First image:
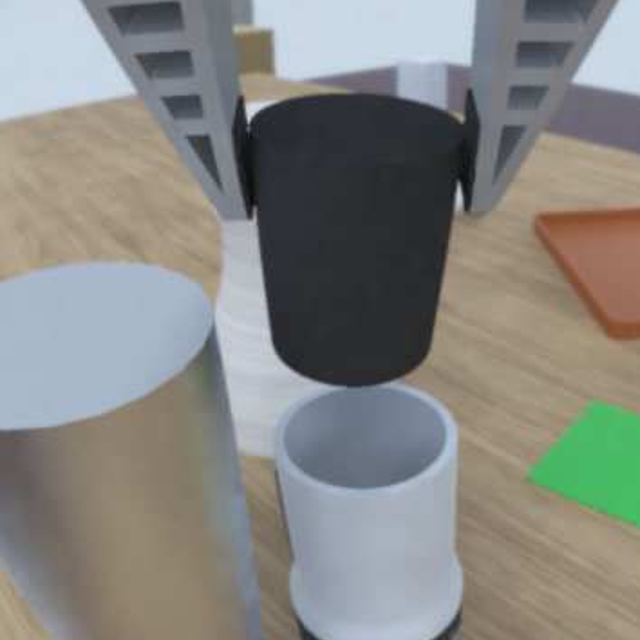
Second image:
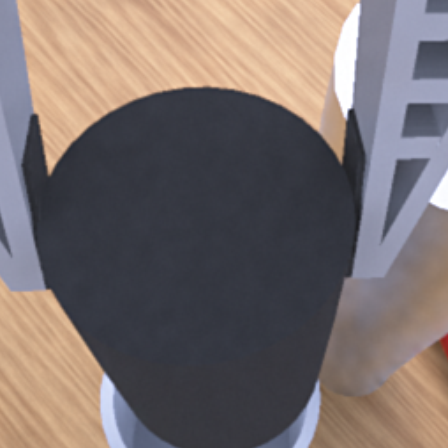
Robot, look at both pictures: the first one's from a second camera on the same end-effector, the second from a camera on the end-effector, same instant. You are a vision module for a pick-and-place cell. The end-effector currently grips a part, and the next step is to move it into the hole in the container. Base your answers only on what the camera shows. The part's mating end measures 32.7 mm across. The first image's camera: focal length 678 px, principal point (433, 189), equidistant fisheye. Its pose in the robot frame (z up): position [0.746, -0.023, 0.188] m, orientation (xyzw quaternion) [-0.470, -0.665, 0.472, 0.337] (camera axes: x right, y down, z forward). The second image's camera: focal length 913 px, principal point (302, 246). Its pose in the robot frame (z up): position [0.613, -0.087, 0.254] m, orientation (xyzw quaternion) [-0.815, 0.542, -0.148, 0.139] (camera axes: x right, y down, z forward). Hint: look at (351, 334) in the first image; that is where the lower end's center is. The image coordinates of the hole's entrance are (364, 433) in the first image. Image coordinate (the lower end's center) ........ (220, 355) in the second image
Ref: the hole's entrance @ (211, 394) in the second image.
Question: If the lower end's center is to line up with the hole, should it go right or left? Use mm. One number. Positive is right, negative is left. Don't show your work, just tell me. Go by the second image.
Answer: -1.4
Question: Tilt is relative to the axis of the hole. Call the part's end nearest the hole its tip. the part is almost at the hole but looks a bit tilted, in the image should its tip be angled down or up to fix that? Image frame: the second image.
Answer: its tip should be angled up.
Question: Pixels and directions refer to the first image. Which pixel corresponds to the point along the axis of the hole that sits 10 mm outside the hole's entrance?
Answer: (362, 394)
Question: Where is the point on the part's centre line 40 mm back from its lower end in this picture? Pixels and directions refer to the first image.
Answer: (357, 132)
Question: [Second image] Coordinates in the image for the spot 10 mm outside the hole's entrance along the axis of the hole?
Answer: (211, 379)
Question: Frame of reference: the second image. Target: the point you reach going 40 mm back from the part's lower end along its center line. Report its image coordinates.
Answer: (197, 221)
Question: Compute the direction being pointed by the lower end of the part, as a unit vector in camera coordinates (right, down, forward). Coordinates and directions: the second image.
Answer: [-0.02, 0.47, 0.88]
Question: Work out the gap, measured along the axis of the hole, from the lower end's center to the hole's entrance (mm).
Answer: 24.1 mm
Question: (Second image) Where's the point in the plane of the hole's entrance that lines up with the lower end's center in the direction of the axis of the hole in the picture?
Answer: (219, 394)
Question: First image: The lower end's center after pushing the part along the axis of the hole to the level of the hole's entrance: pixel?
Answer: (358, 433)
